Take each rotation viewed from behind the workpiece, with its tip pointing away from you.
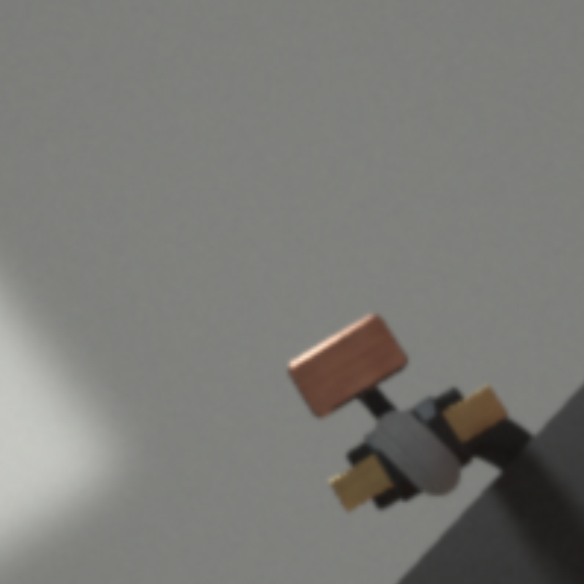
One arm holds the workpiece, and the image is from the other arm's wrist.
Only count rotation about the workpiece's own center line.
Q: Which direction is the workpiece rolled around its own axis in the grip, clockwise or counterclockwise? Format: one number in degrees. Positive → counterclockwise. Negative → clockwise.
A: -14
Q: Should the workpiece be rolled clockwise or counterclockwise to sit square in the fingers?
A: counterclockwise
